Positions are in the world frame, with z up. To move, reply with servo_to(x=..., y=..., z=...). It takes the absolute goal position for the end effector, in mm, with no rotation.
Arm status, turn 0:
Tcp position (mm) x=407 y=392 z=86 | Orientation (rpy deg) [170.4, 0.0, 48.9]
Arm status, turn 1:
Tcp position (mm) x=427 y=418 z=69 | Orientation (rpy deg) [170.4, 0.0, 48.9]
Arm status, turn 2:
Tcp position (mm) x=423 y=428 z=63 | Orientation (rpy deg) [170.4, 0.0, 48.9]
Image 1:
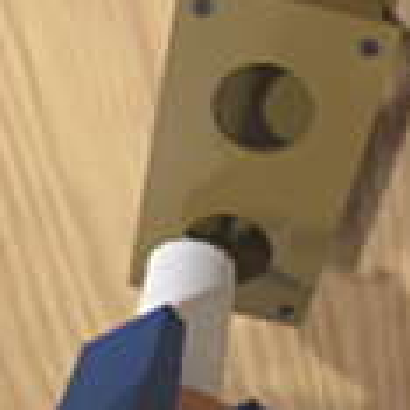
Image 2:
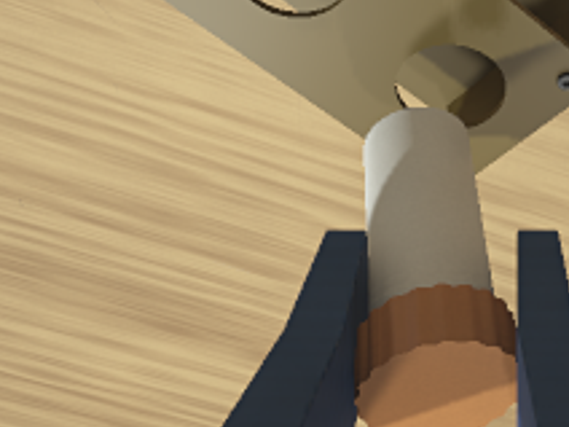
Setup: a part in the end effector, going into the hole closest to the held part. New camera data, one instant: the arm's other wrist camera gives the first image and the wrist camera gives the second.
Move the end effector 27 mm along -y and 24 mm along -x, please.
servo_to(x=399, y=401, z=63)
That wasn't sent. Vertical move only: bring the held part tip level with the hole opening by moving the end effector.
servo_to(x=423, y=428, z=52)
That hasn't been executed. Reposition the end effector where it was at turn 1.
servo_to(x=427, y=418, z=69)
